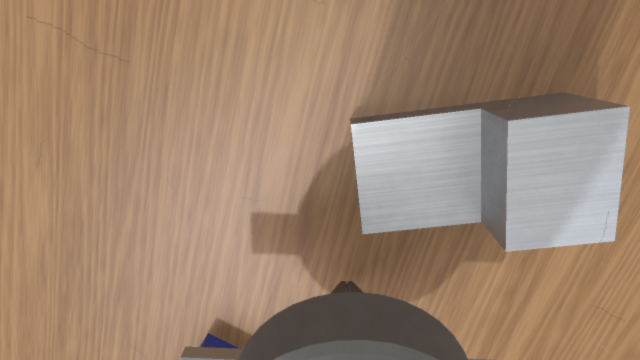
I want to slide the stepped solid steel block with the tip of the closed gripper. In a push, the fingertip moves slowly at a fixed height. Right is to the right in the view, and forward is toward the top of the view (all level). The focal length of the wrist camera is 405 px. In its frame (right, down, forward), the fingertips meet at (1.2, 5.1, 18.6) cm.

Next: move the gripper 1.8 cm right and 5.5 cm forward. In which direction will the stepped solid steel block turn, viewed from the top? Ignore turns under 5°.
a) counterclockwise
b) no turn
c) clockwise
c

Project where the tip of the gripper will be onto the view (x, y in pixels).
(392, 177)

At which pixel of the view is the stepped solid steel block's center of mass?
(496, 168)

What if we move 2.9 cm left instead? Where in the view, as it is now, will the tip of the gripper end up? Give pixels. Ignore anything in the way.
(284, 288)

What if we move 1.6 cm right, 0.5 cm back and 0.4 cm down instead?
(379, 294)
